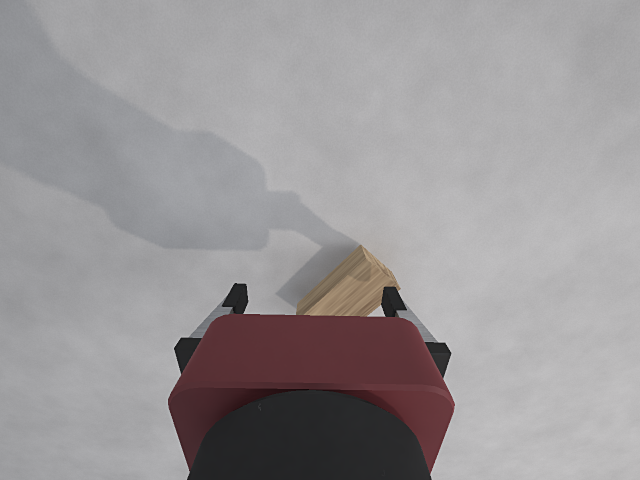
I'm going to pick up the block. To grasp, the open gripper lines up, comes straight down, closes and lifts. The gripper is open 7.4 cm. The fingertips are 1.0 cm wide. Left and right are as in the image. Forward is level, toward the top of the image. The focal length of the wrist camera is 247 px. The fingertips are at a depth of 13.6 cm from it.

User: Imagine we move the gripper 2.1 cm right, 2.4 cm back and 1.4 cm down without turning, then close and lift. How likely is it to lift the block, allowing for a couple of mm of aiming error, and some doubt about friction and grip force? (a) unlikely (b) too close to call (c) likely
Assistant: b

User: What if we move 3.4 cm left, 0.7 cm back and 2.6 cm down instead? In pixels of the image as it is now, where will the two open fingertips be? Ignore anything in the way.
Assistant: [207, 278] and [320, 281]
